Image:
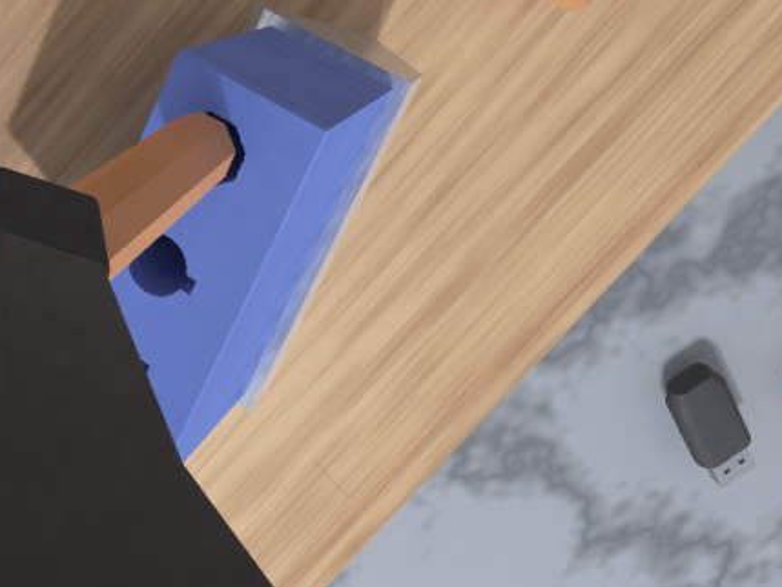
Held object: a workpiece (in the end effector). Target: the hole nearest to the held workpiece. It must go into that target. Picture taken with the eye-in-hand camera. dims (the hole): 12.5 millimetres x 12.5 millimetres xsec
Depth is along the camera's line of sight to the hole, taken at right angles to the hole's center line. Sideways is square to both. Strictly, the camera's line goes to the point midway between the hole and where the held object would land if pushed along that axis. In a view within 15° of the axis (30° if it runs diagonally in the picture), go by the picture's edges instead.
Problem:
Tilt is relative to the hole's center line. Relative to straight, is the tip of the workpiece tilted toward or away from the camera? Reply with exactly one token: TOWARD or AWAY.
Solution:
AWAY
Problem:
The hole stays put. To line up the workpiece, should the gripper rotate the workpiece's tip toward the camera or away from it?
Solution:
Rotate the tip 2° toward the camera.
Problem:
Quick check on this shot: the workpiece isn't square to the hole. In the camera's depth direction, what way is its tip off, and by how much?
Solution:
Away from the camera, 2°
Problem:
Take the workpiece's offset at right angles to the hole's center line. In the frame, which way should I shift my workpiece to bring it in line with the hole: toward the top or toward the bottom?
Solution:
bottom
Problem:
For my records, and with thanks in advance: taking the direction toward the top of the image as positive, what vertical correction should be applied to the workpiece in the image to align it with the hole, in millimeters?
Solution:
-1.0 mm
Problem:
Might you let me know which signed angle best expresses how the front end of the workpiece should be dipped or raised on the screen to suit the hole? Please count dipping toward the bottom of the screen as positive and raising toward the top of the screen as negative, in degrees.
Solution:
+4°
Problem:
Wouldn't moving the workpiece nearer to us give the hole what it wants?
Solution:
Yes
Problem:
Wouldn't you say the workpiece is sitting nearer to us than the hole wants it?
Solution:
No
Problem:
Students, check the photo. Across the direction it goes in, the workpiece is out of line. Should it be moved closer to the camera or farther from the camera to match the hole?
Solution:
Closer
